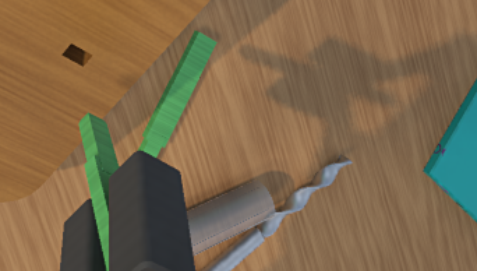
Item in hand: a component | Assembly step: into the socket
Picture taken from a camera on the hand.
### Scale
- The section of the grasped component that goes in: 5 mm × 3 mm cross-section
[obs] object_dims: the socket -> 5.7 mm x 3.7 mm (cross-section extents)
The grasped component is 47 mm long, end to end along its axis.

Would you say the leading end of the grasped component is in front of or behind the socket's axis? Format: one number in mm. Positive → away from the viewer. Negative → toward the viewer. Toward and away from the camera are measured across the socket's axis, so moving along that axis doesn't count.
7.2
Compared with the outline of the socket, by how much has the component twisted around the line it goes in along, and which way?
Clockwise, 6.9°.
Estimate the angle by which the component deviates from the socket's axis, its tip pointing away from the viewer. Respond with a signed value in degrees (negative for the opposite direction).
-2.1
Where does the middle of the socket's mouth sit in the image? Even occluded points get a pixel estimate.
[77, 55]
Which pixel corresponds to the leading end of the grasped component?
[91, 120]
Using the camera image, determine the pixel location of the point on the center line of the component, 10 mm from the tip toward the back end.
[102, 161]
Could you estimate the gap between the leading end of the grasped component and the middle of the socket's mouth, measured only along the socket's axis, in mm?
11.6
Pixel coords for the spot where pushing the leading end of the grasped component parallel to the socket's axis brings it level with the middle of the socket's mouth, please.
[90, 81]
